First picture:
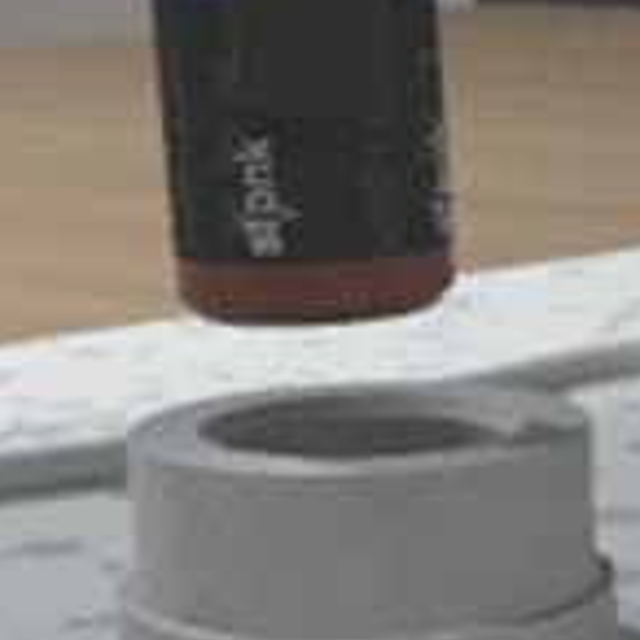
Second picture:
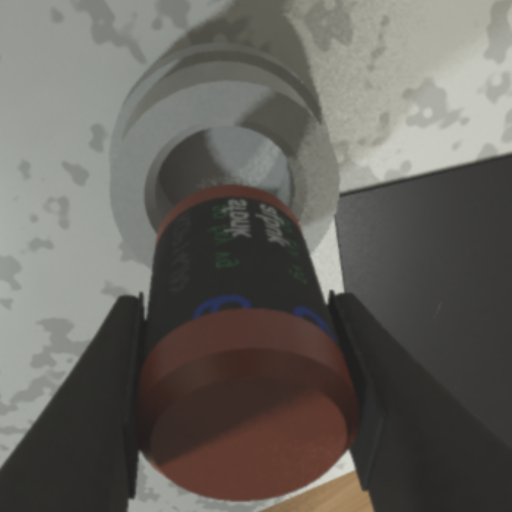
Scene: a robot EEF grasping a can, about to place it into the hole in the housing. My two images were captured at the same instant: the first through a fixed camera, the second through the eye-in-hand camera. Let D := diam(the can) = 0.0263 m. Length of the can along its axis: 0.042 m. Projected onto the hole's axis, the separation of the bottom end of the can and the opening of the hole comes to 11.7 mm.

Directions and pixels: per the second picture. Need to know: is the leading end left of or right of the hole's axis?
left
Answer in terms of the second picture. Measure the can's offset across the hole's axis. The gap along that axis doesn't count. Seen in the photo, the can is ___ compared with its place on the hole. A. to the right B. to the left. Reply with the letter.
B
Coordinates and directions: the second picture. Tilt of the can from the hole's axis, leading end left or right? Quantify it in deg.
right, 1 degree
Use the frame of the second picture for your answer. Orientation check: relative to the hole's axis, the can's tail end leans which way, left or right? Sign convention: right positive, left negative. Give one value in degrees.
-1
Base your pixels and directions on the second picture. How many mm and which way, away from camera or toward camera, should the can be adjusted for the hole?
3.7 mm toward the camera.
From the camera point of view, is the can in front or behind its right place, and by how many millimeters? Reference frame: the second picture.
Behind, 3.7 mm
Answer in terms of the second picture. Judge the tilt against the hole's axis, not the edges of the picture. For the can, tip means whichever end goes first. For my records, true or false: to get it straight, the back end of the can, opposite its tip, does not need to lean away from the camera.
True
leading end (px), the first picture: (320, 309)
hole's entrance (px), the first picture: (364, 424)
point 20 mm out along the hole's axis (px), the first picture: (356, 225)
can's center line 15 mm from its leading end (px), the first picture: (308, 157)
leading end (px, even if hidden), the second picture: (229, 246)
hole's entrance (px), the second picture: (225, 198)
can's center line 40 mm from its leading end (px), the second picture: (247, 428)
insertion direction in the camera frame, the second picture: [-0.05, -0.53, 0.84]
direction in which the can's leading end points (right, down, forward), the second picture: [-0.04, -0.56, 0.83]
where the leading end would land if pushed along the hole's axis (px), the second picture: (224, 216)
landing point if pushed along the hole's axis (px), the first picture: (325, 426)
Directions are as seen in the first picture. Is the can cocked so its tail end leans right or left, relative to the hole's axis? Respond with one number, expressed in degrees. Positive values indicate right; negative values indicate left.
-2
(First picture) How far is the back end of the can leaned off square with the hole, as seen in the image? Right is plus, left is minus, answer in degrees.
-2°
